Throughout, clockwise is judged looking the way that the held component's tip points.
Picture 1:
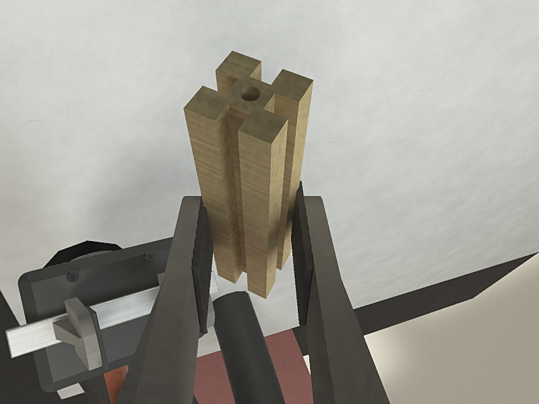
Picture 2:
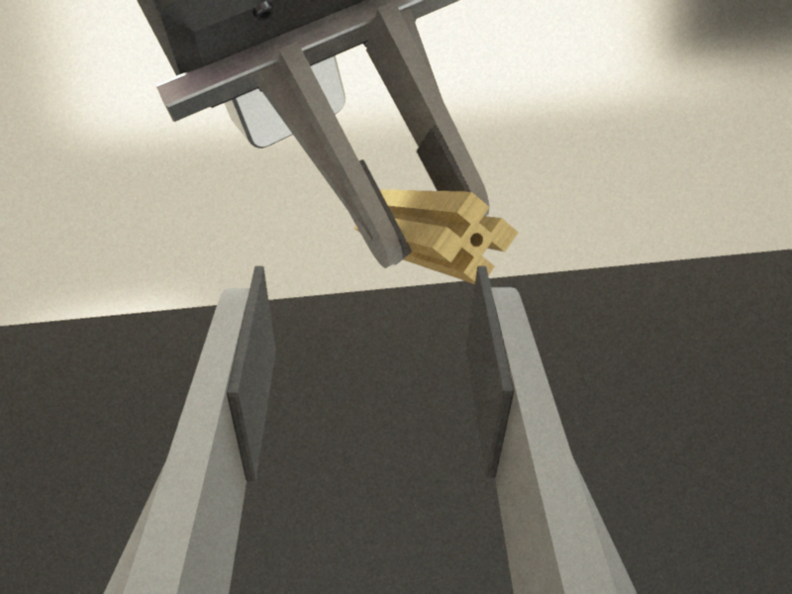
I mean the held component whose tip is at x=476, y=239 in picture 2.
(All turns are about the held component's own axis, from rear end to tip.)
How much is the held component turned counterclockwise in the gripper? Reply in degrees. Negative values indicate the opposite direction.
-28

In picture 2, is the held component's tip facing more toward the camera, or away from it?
toward

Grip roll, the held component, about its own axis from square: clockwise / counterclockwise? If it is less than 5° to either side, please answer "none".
clockwise
